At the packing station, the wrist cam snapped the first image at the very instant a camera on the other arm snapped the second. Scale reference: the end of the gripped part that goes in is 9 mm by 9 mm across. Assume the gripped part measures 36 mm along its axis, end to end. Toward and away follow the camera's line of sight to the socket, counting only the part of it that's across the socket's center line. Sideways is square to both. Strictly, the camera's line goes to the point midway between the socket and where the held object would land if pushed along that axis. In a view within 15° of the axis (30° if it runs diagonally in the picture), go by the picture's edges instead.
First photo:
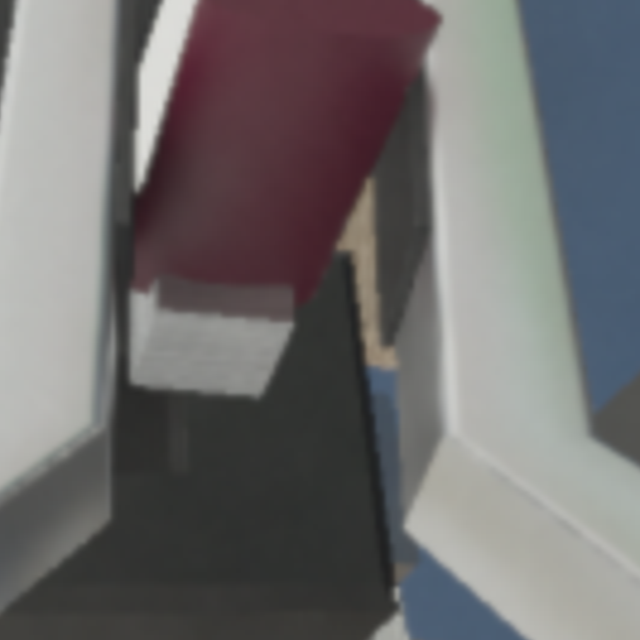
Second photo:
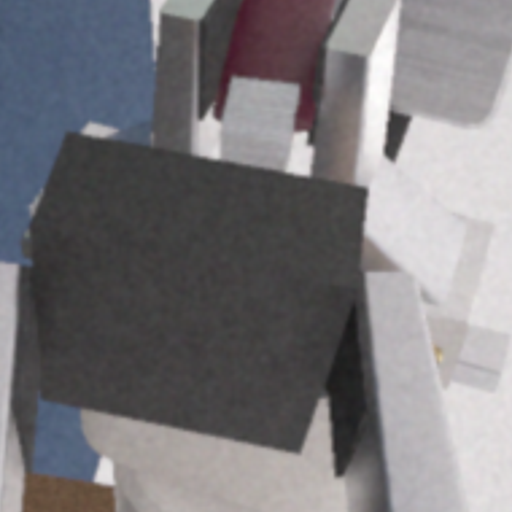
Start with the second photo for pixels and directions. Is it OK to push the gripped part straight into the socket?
Not yet. Swing the gripped part's back end 6.2° further from the camera, pivoting on its tip. Roll it 4.6° anticlockwise, as seen from its back end. Move the gripped part 1.8 mm to the right and 2.0 mm nearer to the camera. Then guide it straight in.

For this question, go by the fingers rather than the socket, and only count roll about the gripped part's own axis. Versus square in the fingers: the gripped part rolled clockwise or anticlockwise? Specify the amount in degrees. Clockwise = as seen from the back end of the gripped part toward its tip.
1.2° anticlockwise
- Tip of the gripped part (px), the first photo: (194, 336)
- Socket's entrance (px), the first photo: (122, 412)
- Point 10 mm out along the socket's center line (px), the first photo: (144, 362)
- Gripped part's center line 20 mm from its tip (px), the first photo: (258, 171)
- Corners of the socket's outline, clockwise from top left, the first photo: (56, 351), (181, 354), (189, 475), (60, 473)
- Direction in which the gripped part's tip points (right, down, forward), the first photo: [-0.18, 0.60, 0.78]
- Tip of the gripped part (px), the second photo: (252, 160)
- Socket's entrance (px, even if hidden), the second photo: (245, 257)
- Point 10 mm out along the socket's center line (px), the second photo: (257, 199)
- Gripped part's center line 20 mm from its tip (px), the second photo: (275, 55)
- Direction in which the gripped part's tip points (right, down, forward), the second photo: [-0.21, 0.84, -0.49]
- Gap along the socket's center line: 18.9 mm
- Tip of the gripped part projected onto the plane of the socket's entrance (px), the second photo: (228, 264)
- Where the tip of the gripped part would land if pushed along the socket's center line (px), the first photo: (146, 436)

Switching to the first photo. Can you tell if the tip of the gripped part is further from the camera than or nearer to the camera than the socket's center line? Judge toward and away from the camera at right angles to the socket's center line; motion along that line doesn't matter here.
Nearer

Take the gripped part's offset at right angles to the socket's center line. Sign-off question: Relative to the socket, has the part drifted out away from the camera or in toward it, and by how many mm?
In toward the camera, 0.9 mm
